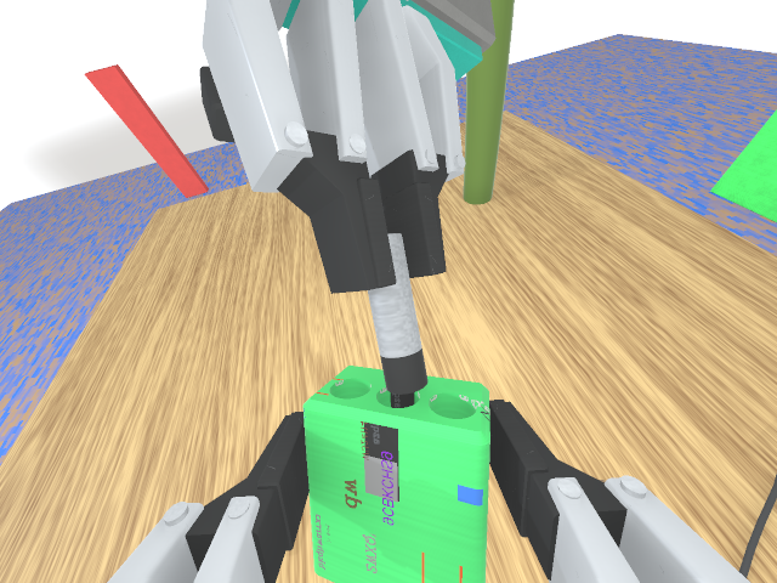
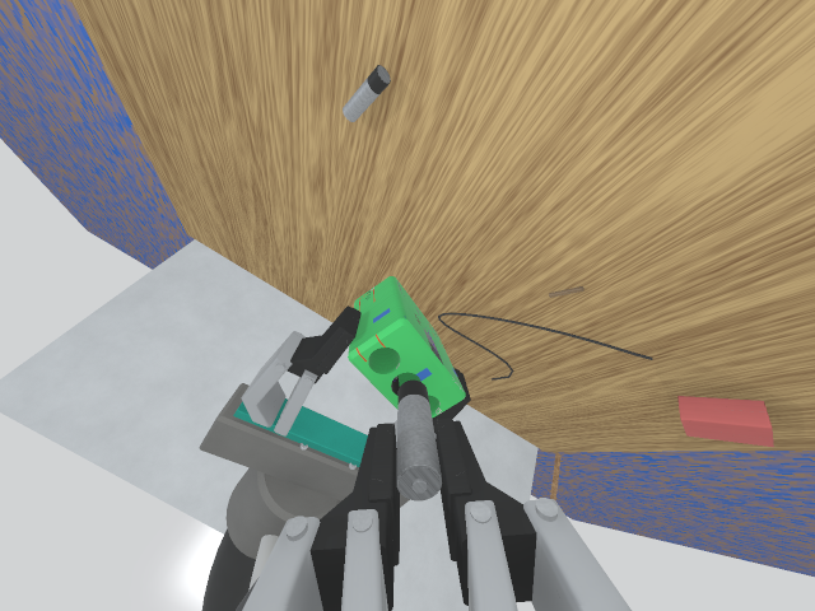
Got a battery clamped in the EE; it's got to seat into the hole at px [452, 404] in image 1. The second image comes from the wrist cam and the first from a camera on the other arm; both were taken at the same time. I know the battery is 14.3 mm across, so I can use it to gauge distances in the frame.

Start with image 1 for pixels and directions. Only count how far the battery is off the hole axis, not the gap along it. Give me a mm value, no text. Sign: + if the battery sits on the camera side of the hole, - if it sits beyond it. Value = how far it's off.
-4.1
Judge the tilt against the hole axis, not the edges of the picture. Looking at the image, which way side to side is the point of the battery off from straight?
Right
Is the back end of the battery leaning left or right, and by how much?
Left, 10°
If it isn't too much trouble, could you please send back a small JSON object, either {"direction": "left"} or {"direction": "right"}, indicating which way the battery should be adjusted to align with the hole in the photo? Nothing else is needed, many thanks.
{"direction": "right"}
